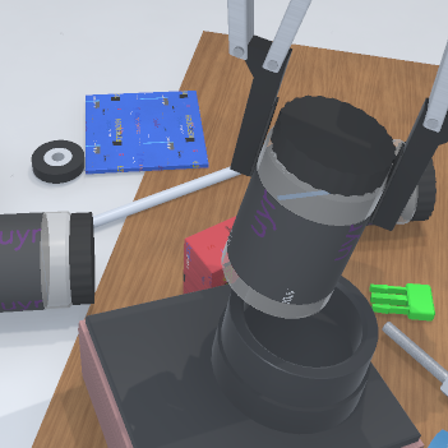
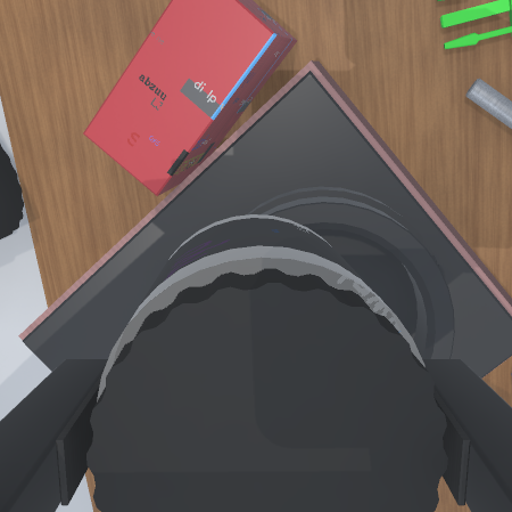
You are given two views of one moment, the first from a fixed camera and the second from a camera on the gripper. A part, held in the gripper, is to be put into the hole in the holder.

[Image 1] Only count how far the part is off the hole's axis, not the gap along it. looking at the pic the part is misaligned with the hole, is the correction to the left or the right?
to the right

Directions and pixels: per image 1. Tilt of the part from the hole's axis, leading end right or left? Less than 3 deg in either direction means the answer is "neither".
Left

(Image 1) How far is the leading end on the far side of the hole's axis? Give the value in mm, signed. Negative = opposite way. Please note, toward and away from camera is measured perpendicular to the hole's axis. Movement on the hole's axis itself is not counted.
6.9

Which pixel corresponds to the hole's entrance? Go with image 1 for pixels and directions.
(304, 313)

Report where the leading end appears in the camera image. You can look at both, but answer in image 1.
(275, 274)

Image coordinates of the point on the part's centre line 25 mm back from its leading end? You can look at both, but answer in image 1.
(291, 238)

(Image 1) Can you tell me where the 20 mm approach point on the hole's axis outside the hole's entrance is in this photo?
(313, 284)

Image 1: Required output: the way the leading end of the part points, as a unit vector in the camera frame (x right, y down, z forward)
[-0.26, 0.80, 0.53]

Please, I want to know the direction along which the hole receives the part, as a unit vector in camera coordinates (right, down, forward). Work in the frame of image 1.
[-0.18, 0.83, 0.53]

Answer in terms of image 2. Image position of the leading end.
(255, 319)

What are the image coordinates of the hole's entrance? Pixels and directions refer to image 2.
(323, 334)

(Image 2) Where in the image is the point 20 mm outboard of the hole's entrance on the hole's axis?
(325, 354)

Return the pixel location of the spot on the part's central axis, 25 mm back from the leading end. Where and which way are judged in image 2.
(257, 343)

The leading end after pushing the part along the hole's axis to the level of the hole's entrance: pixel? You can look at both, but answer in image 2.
(258, 309)

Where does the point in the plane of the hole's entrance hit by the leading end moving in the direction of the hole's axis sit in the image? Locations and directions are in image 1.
(270, 290)

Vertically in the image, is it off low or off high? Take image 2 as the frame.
High
